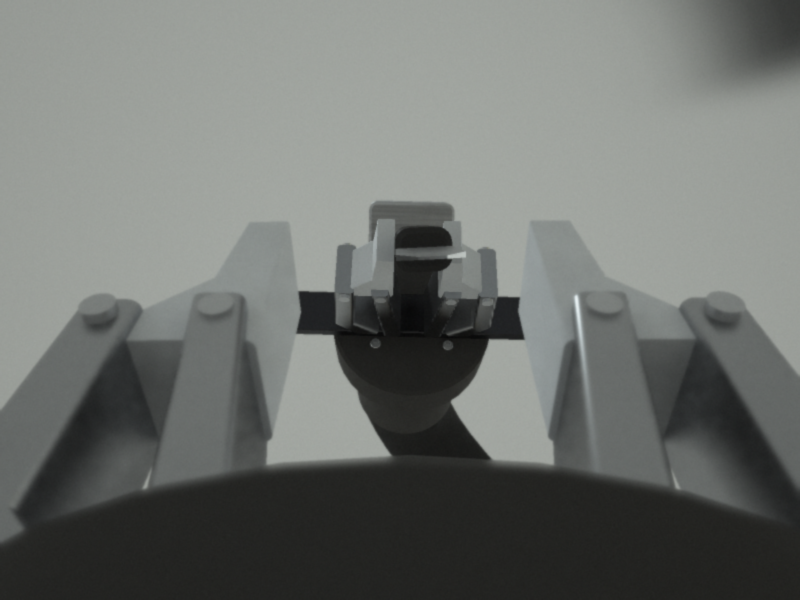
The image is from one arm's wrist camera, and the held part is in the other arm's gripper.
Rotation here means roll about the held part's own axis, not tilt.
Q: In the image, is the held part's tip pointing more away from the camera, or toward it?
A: Toward
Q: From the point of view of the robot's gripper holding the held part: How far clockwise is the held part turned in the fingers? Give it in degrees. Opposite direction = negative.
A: 5
